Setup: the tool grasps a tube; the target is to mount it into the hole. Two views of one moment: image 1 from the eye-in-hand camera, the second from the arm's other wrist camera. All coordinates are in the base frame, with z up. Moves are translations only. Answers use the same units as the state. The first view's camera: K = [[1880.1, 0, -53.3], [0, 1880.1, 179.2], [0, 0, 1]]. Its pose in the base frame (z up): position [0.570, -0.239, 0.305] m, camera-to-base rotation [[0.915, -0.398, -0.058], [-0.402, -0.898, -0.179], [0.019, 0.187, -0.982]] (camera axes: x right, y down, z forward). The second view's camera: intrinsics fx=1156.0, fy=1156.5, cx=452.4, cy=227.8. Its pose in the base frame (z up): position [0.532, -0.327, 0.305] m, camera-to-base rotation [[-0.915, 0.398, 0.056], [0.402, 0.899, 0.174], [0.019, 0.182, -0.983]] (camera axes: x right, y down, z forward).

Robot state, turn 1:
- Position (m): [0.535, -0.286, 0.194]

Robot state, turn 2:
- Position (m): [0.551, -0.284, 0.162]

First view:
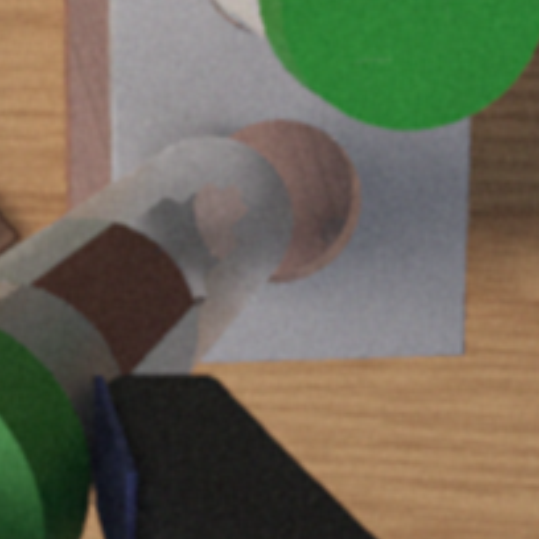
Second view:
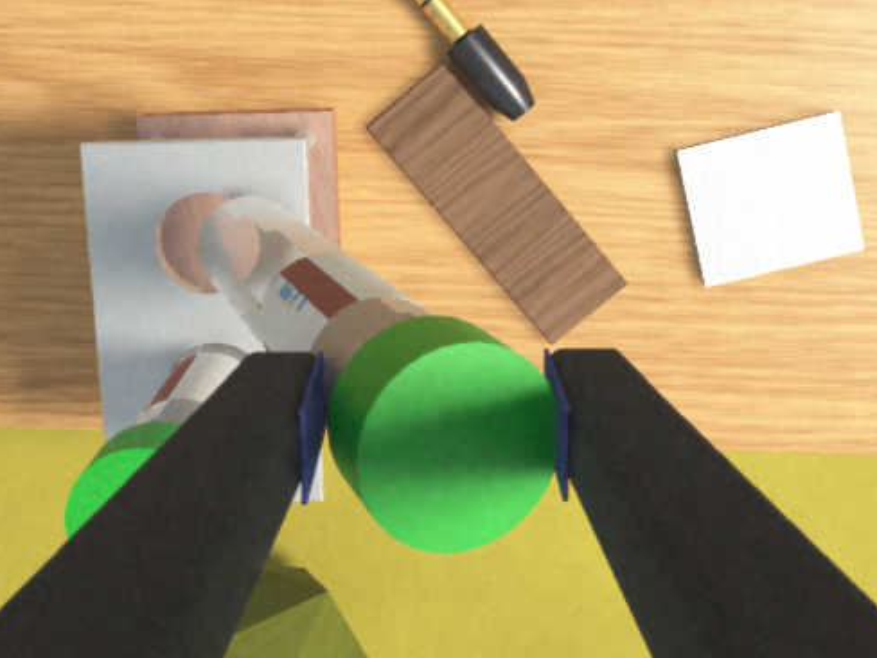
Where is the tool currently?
[0.551, -0.284, 0.162]
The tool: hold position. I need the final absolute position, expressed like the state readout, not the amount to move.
[0.551, -0.284, 0.162]
